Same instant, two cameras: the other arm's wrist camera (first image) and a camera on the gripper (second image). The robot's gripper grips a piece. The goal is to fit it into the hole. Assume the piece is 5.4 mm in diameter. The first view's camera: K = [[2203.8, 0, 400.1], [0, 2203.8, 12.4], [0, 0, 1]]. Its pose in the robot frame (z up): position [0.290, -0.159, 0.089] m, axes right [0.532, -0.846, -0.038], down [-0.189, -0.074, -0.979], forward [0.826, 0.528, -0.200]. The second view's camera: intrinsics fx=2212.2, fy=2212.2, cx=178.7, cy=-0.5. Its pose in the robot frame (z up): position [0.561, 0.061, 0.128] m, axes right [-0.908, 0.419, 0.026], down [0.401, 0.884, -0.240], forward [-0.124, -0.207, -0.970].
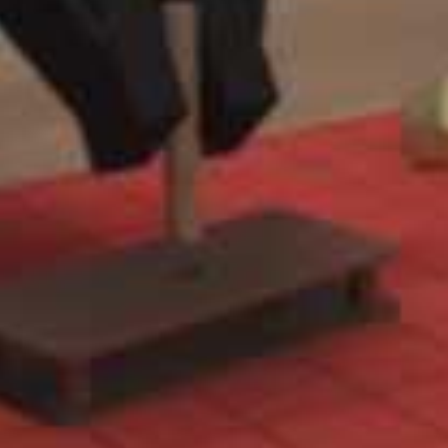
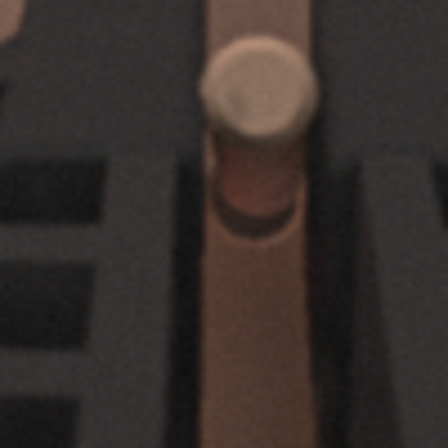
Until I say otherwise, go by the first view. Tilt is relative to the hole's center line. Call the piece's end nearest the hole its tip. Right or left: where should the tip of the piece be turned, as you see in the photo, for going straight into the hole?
right

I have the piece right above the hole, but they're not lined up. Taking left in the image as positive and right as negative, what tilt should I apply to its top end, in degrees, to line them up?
2°

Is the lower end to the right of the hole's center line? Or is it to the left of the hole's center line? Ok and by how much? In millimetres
0.2 mm right

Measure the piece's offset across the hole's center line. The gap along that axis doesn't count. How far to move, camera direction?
0.7 mm away from the camera.

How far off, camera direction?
0.7 mm too close to the camera.

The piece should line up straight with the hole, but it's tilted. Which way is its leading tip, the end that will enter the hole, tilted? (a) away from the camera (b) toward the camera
b
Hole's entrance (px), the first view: (184, 271)
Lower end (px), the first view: (184, 240)
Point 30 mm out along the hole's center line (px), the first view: (172, 81)
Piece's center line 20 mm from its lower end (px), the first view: (180, 111)
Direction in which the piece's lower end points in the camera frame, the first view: [0.02, 0.99, 0.12]
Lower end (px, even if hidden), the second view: (260, 172)
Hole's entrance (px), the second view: (254, 196)
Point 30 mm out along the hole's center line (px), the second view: (288, 107)
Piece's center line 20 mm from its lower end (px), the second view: (259, 133)
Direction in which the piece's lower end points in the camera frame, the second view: [0.04, 0.18, 0.98]
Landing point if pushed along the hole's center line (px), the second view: (255, 185)
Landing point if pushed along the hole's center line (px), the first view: (186, 272)
